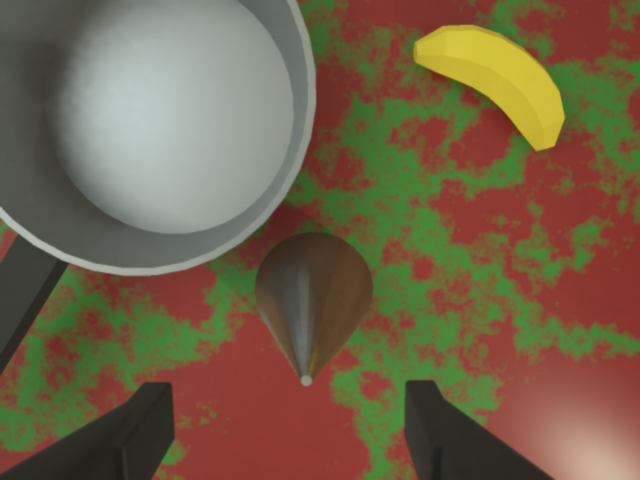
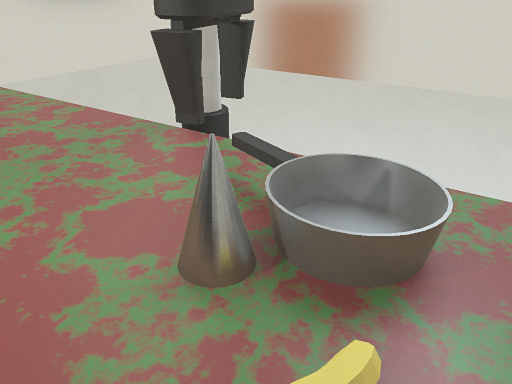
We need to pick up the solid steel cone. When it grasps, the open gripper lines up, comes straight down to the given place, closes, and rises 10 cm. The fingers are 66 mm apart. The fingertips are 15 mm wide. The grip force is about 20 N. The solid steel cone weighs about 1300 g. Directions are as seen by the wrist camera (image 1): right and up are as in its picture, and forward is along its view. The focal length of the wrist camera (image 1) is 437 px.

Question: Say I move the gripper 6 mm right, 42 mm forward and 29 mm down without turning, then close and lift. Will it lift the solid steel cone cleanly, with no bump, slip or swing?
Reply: No
